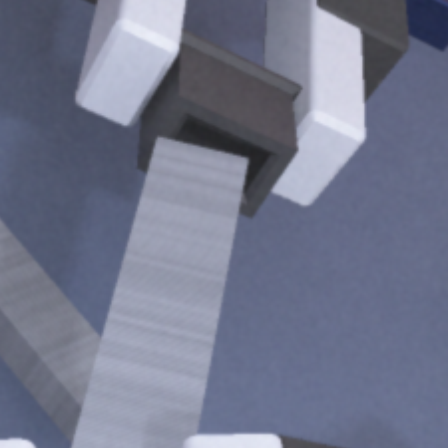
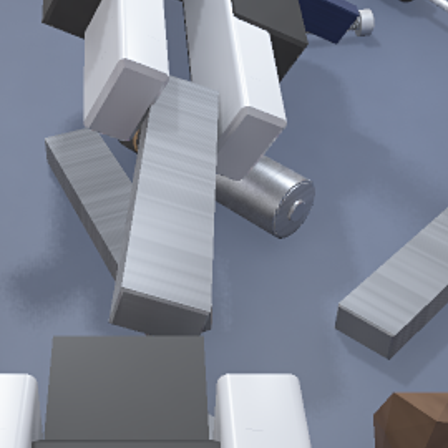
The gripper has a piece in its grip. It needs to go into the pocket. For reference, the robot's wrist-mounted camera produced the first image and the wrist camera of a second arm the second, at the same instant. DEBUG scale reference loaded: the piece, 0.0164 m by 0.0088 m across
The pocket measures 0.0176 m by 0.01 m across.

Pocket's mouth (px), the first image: (216, 159)
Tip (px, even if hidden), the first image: (198, 164)
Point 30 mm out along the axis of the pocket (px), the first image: (218, 258)
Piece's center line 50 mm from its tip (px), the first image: (149, 376)
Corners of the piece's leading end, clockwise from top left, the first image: (160, 137), (245, 158), (235, 191), (153, 171)
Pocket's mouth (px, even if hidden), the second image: (129, 368)
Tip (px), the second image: (158, 319)
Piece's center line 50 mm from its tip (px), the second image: (174, 174)
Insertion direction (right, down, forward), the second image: [0.00, 0.74, -0.67]
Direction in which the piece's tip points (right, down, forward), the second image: [-0.08, 0.62, -0.78]
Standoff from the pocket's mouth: 9.0 mm
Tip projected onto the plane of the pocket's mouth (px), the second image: (159, 359)
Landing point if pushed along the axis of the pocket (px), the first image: (198, 138)

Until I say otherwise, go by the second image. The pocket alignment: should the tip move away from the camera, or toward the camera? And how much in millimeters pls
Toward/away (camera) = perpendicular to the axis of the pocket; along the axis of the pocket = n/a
Away, 2.6 mm

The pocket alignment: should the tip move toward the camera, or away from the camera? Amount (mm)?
Away, 2.6 mm

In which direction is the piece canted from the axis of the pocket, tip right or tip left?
Left

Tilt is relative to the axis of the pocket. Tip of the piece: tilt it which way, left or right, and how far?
4° to the right

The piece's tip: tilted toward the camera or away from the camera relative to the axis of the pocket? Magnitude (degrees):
Toward, 9 degrees

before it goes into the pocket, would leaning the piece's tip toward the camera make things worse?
yes

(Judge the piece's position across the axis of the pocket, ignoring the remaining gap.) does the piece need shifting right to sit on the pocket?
no

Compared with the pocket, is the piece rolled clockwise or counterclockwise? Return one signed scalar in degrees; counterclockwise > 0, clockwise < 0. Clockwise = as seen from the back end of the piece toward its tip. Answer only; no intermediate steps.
16

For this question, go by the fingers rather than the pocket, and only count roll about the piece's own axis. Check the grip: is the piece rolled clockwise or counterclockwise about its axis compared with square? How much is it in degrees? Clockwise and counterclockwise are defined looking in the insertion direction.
Clockwise, 9 degrees

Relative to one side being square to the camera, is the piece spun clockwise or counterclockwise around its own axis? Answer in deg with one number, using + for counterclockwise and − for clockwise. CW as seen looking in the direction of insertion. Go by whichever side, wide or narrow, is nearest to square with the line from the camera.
13
